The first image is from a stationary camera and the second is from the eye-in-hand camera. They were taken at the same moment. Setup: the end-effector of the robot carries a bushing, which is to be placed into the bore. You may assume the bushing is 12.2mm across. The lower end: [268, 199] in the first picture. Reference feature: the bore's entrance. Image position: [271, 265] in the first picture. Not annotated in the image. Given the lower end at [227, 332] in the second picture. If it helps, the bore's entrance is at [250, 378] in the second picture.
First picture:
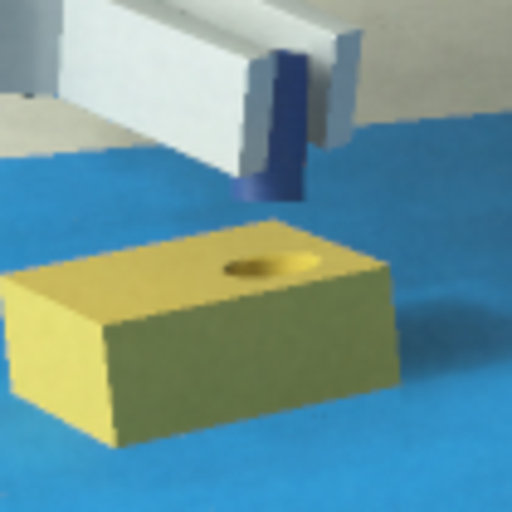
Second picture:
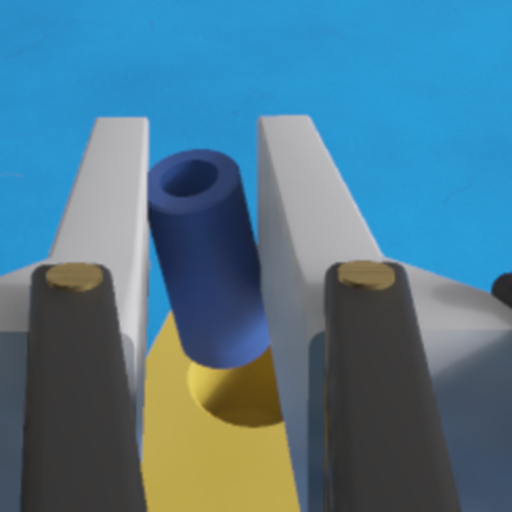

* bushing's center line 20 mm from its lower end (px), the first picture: [271, 78]
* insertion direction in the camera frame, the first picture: [0.09, 0.97, 0.24]
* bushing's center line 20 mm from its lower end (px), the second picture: [196, 208]
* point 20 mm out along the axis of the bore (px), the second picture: [252, 258]
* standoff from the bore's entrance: 10.2 mm
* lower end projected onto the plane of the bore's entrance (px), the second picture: [226, 393]
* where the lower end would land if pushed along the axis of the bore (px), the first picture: [274, 259]
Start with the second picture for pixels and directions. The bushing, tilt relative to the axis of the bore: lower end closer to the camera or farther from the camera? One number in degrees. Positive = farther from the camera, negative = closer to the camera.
1.3
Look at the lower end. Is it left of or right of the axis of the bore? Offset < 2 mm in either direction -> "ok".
left
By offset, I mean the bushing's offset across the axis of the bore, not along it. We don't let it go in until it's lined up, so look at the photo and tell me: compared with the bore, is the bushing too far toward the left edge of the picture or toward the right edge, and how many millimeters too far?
Toward the left edge, 3.1 mm
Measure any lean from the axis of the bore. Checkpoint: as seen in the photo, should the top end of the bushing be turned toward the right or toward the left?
right
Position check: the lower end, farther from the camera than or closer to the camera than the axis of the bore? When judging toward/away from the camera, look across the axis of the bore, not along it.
closer
